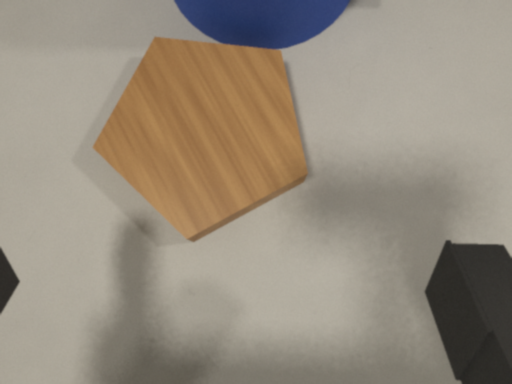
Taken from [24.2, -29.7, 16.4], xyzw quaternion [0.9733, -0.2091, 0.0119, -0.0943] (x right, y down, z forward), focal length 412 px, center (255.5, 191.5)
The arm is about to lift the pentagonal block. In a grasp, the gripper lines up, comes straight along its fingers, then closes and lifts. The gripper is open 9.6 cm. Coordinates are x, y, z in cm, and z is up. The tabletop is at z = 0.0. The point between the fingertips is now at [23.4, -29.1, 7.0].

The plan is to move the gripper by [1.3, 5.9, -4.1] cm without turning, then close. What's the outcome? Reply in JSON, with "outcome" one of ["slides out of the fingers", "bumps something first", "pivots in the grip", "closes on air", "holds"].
{"outcome": "closes on air"}
